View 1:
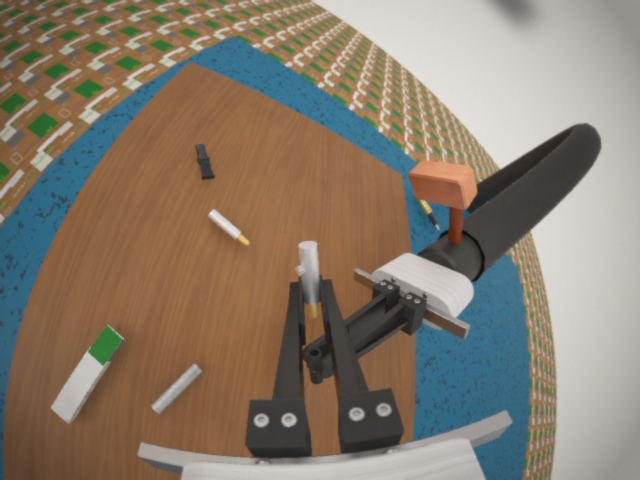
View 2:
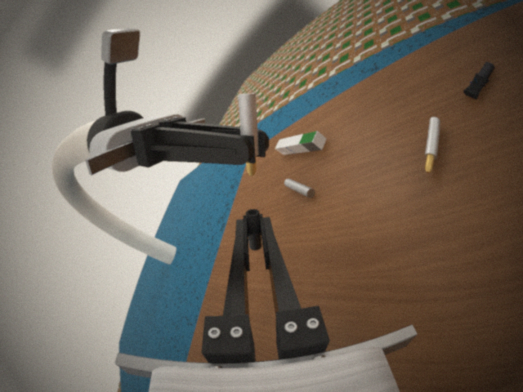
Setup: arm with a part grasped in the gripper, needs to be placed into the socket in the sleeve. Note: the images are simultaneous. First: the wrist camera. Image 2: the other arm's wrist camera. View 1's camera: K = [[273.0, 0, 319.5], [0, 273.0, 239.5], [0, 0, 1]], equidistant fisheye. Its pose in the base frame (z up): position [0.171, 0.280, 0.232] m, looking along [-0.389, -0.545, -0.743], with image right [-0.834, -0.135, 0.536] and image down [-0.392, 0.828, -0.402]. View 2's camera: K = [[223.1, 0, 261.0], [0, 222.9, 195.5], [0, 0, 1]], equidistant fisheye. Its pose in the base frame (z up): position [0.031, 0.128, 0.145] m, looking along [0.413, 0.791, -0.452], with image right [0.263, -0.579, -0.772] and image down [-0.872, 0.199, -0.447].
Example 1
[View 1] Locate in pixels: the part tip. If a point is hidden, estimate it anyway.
(313, 317)
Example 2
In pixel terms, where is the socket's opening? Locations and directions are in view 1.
(314, 352)
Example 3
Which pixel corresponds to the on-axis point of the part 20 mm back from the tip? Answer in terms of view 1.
(311, 289)
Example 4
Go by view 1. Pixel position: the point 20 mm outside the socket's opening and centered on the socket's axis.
(311, 330)
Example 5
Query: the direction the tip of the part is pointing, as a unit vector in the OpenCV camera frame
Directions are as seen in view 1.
[0.05, 0.91, 0.40]
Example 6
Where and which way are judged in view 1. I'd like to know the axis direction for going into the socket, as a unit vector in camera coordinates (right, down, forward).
[0.05, 0.91, 0.42]
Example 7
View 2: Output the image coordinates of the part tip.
(251, 175)
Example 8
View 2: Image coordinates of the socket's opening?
(252, 212)
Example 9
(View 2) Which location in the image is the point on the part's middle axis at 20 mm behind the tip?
(249, 142)
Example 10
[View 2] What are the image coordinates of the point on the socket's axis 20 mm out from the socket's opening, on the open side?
(250, 185)
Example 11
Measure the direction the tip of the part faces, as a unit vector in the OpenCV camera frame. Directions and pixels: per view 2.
[0.04, 0.88, 0.48]
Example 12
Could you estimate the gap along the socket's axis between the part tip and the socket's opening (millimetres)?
28
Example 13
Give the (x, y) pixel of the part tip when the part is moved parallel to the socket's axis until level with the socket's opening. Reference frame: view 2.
(254, 214)
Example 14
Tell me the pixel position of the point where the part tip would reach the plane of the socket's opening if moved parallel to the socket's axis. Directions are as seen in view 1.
(316, 349)
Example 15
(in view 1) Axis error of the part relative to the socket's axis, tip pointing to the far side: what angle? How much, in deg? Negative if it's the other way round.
-1
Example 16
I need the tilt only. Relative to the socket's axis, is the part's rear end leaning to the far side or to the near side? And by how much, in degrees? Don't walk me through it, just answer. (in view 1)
1° to the far side
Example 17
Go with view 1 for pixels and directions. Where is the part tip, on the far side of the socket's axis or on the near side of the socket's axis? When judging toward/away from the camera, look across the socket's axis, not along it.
Far side
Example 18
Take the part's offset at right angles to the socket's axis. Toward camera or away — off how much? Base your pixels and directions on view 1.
3 mm away from the camera.
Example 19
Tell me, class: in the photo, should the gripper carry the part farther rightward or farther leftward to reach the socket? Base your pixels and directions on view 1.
It should carry it farther leftward.
